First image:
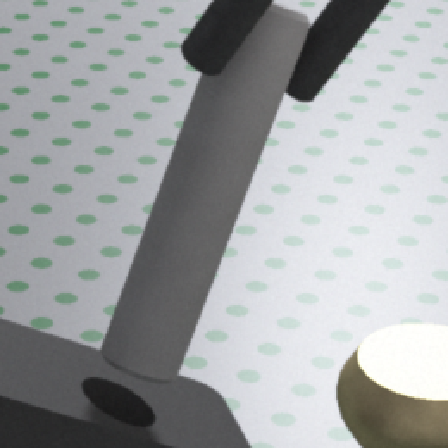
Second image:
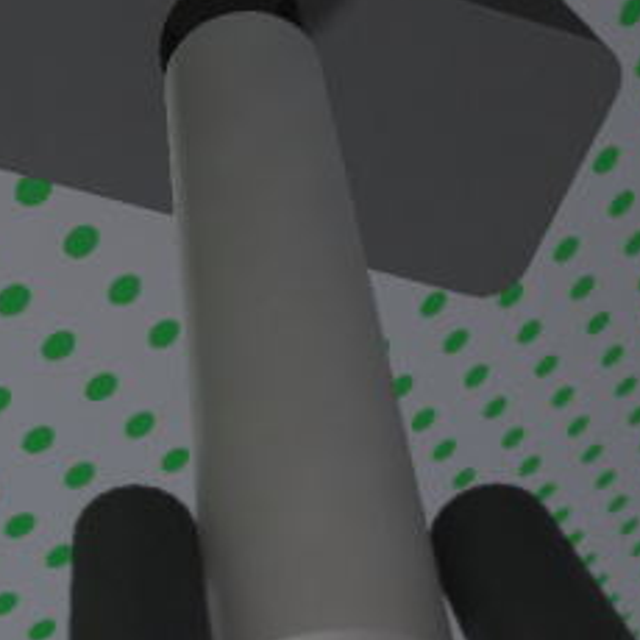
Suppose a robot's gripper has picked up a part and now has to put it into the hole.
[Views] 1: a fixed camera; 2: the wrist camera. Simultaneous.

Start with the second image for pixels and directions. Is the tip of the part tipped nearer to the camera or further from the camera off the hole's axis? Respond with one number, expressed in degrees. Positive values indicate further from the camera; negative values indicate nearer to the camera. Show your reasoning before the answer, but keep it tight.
If it were straight, the part would be seen about 21° from end-on
It's seen about 33° from end-on
Its tail end leans 33 - 21 = 12° further from the camera, so its tip points nearer to the camera
Answer: -12
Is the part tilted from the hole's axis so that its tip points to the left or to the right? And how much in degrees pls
Right, 3°
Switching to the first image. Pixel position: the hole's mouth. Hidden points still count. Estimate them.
(118,401)
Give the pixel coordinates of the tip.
(136,369)
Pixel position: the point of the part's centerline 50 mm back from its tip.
(193,215)
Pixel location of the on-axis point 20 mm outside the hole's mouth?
(148,348)
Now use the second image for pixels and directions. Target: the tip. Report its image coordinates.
(241,74)
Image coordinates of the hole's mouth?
(235,48)
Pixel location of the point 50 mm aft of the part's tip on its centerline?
(272,278)
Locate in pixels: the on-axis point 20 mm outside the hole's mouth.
(246,92)
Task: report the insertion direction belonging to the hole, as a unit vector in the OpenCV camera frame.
[-0.02, -0.52, 0.86]
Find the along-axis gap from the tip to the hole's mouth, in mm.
12.1 mm
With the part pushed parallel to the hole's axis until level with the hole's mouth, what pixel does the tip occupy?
(235,49)
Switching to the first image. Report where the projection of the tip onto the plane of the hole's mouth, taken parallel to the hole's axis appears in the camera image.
(118,401)
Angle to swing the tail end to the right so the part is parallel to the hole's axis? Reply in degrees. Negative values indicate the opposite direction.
+8
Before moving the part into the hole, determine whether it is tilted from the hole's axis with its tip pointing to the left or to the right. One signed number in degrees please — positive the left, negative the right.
-8
